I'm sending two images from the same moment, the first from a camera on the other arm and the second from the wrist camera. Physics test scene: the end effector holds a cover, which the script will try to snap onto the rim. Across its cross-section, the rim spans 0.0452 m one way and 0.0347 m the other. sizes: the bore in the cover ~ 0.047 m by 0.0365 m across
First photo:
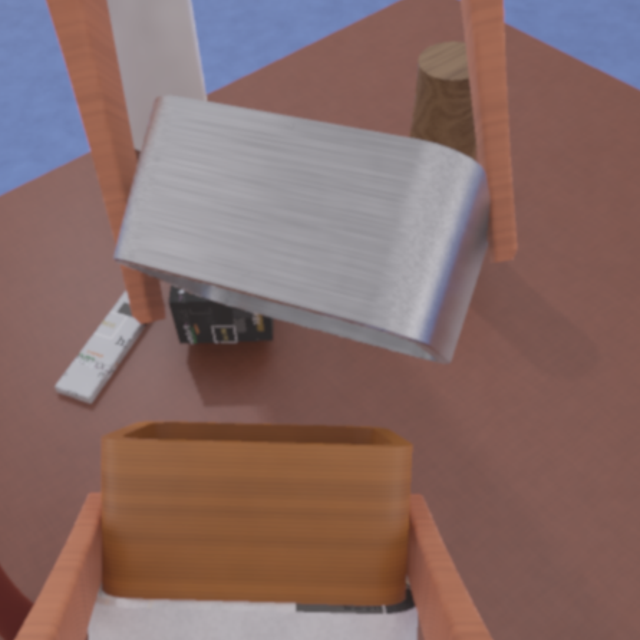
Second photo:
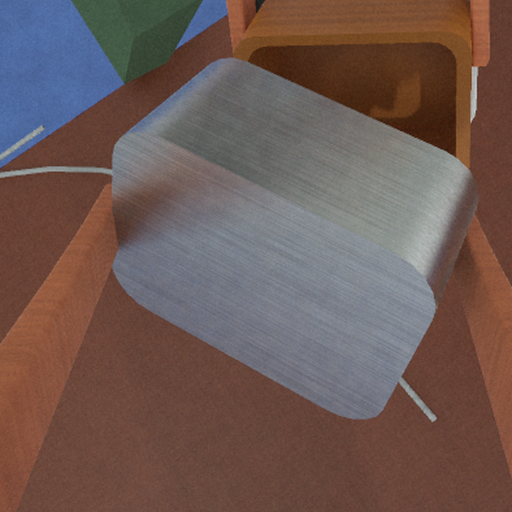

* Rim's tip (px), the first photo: x=260, y=432
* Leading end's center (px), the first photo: x=290, y=315
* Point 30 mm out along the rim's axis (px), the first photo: x=264, y=241
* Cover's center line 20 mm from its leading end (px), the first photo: x=325, y=195
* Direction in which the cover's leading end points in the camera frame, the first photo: [-0.28, 0.95, 0.12]
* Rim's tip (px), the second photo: x=353, y=115
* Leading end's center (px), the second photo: x=317, y=193
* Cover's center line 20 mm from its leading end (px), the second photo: x=264, y=267
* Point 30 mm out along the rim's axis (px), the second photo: x=329, y=211
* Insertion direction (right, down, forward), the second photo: [0.17, -0.55, 0.82]
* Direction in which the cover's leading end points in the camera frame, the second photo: [0.42, -0.53, 0.74]
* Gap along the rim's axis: 19.0 mm
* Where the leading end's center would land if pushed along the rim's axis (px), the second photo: x=333, y=135
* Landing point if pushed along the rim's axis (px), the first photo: x=287, y=430
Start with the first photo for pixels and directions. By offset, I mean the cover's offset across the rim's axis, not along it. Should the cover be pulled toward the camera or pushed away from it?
pulled
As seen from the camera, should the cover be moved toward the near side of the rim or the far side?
near
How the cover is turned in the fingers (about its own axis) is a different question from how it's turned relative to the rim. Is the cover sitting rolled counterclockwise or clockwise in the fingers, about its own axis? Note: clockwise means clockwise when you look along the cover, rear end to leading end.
Clockwise
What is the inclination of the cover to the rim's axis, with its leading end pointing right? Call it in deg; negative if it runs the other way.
-14.8
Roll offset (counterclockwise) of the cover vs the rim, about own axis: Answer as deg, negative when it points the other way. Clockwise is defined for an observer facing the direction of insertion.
-19.4
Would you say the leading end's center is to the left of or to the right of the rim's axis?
Right
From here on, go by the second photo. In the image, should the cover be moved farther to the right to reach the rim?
Yes
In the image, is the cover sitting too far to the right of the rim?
No
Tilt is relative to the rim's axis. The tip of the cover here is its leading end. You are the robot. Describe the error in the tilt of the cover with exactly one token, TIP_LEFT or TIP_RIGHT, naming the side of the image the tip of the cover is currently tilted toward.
TIP_RIGHT
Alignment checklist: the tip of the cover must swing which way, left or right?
left
